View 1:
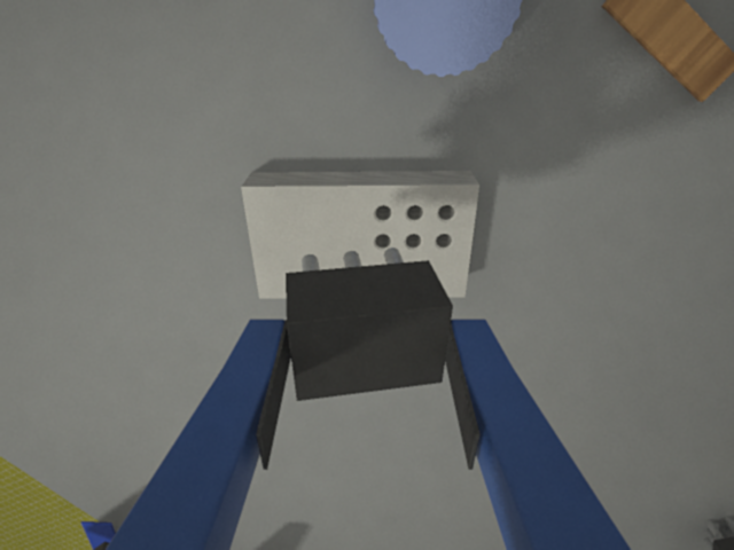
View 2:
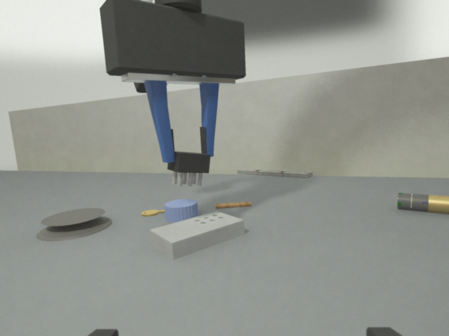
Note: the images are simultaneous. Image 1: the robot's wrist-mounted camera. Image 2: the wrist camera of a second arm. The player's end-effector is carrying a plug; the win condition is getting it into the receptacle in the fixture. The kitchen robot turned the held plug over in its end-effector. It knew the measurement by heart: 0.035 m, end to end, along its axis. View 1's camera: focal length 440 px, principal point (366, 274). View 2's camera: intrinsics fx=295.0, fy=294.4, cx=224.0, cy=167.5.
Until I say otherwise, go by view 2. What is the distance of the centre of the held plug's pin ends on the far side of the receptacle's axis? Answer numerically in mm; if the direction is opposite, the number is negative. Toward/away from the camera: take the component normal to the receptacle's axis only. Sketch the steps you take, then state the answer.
View 2: leading end at (186, 184), receptacle at (209, 218)
View 1: leading end at (351, 274), receptacle at (414, 227)
Let g be the gap along the axis, d the offset away from view 2's camera, and s the offset to the right in view 2
s ≈ -22.0 mm
In view 2 it looks 37.7 mm out along the axis: 0.95 g + 0.31 d + 0.01 s = 37.7
In view 1 it looks 9.5 mm out along the axis: 0.44 g - 0.63 d + 0.64 s = 9.5
Solving: g = 42.5 mm, d = -7.8 mm
=> -7.8
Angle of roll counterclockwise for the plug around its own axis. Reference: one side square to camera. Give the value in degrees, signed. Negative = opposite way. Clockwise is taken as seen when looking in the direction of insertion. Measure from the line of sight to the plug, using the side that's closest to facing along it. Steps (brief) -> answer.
Across its leading end, its midline runs from (175, 184) to (197, 184)
Square to the camera, that would run from (174, 183) to (199, 185)
So it's rolled about 31° counterclockwise
=> 31
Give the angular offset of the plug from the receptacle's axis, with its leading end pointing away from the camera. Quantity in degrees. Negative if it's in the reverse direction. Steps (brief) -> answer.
If it were straight, the plug would be seen about 79° from end-on
It's seen about 81° from end-on
Its rear end leans 81 - 79 = 2° away from the camera, so its leading end points toward the camera
=> -2
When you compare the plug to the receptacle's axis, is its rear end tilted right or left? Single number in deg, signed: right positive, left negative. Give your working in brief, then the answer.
Leading end at (186, 184)
30 mm back along its center line: (189, 157)
If it were straight, that would be at (184, 157)
The difference has a component of 4.7 px right
At about 0.95 px/mm, that's 4.7 / 0.95 = 4.9 mm
Its rear end leans asin(4.9 / 30) = 9° that way, so its leading end points left
=> 9
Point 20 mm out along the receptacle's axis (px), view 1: (419, 252)
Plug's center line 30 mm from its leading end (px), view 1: (368, 342)
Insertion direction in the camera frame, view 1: [0.00, -0.52, 0.85]
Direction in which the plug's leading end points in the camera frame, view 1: [-0.17, -0.55, 0.82]
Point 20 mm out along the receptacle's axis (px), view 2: (208, 201)
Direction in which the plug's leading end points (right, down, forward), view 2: [-0.10, 0.99, 0.08]
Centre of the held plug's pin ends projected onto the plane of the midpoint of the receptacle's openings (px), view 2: (190, 222)
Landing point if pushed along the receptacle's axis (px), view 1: (354, 217)
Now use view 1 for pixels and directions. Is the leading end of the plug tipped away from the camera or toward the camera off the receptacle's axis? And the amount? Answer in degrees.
Toward, 4 degrees
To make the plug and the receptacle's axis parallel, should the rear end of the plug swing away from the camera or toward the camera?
Toward
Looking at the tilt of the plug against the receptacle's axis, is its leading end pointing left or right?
Left
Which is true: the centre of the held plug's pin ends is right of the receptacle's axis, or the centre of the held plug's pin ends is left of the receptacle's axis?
Left
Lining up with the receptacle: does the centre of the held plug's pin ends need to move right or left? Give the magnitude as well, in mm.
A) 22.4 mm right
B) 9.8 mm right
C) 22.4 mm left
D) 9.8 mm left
A
